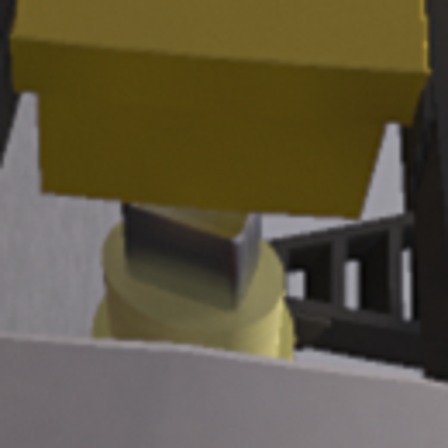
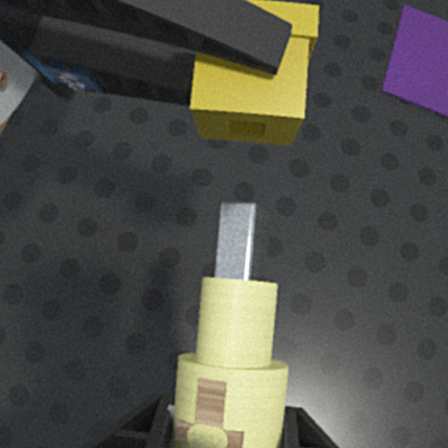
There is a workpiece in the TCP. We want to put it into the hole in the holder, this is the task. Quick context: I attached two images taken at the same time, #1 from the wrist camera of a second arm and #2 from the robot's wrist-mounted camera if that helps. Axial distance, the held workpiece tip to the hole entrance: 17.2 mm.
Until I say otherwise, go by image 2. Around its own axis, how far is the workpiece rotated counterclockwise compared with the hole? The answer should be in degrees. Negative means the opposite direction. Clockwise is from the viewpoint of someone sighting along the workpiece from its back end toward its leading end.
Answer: 18

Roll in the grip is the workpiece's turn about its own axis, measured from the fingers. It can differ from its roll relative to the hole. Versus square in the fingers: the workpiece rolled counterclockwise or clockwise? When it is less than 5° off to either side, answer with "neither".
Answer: Counterclockwise

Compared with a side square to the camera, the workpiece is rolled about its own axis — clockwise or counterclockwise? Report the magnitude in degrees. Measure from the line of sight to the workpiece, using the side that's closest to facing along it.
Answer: Counterclockwise, 18°

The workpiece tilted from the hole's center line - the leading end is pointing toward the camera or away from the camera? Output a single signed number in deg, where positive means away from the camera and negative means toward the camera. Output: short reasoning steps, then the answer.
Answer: If it were straight, the workpiece would be seen about 85° from end-on
It's seen about 82° from end-on
Its back end leans 85 - 82 = 3° toward the camera, so its leading end points away from the camera
Answer: 3
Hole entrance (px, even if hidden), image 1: (207, 107)
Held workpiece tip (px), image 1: (192, 192)
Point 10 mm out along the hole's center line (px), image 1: (200, 166)
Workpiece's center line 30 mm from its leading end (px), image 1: (192, 324)
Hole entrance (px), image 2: (246, 128)
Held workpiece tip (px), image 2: (246, 207)
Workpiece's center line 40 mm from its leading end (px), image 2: (230, 392)
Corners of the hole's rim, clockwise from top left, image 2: (226, 119), (266, 123), (264, 137), (228, 134)
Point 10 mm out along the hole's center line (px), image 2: (242, 173)
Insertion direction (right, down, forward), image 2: [0.09, -1.00, -0.02]
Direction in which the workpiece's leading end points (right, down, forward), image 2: [0.09, -1.00, 0.04]
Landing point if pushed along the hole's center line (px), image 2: (253, 129)
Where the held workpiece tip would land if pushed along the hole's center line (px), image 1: (203, 94)
